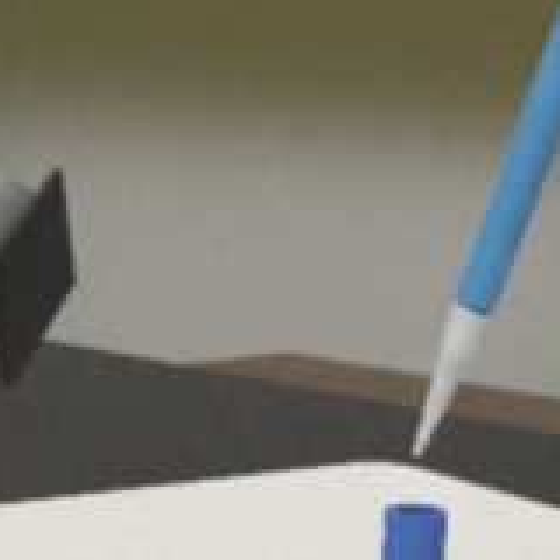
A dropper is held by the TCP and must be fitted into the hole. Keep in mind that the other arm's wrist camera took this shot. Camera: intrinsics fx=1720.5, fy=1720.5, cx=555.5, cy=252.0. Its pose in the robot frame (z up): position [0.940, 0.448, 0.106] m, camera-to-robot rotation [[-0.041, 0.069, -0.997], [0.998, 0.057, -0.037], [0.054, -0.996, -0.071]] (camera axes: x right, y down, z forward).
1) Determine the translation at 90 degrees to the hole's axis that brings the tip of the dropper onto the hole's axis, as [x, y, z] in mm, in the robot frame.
[-1.1, 0.1, 0.0]
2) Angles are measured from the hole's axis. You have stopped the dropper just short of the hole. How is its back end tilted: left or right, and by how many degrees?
Right, 17°
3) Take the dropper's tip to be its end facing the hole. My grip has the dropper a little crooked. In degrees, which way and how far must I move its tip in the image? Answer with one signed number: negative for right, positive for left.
-17°
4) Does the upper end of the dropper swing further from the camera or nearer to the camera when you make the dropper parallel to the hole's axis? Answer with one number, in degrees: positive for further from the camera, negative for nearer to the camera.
5
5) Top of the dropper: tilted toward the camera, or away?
Toward
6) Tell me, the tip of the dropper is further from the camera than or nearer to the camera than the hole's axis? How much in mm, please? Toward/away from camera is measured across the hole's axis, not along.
Hard to tell from this view: somewhere between 6 mm nearer and 5 mm further. I'd look again from closer, or from another side.
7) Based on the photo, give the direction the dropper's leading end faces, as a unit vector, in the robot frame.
[-0.05, -0.31, -0.95]
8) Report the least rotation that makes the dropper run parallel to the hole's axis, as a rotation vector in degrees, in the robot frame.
[18, -3, 0]
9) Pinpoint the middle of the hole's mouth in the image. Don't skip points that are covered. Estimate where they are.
(416, 509)
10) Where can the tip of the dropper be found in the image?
(417, 453)
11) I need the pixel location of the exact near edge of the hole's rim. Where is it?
(416, 514)
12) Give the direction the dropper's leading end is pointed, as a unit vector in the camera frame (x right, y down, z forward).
[-0.36, 0.93, 0.13]
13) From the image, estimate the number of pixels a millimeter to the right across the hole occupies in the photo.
6.6
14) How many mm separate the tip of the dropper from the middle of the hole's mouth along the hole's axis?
9 mm
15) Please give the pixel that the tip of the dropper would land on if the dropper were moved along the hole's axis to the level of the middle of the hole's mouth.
(414, 511)
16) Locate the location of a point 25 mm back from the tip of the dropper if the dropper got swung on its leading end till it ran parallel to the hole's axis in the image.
(425, 289)
